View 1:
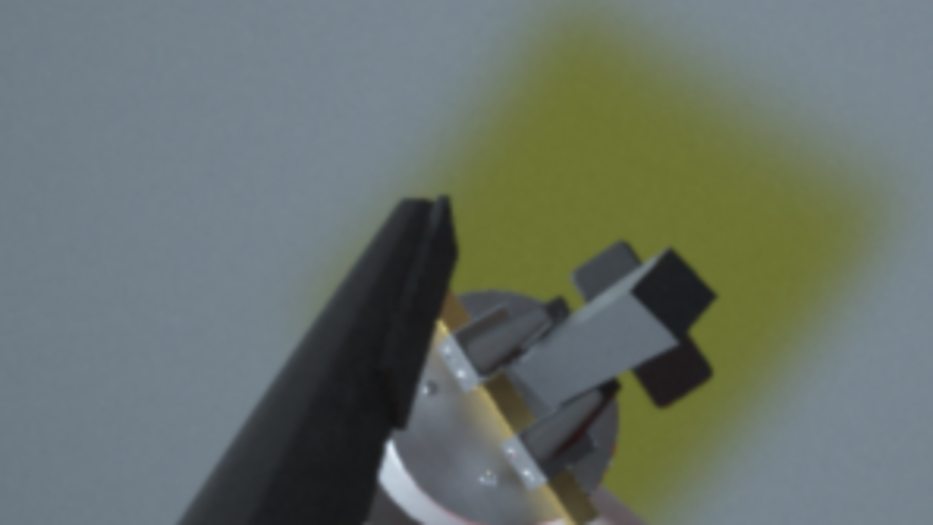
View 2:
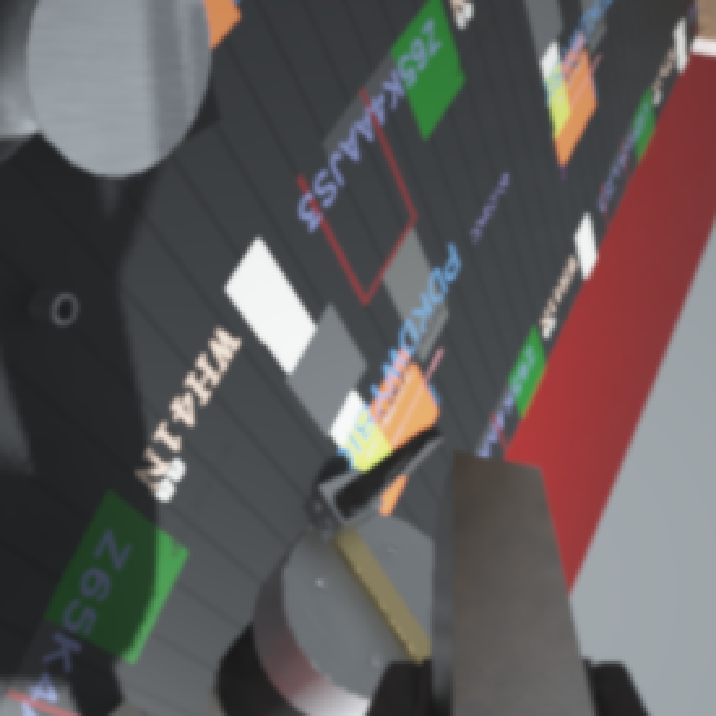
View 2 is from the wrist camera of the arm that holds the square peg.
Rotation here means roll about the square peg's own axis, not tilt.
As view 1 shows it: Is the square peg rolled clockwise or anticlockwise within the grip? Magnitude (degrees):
anticlockwise, 13 degrees

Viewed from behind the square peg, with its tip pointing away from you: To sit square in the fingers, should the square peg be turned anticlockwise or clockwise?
anticlockwise

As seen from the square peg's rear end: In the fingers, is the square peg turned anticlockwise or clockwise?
clockwise

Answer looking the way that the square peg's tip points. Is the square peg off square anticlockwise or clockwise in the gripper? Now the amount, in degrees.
clockwise, 13 degrees
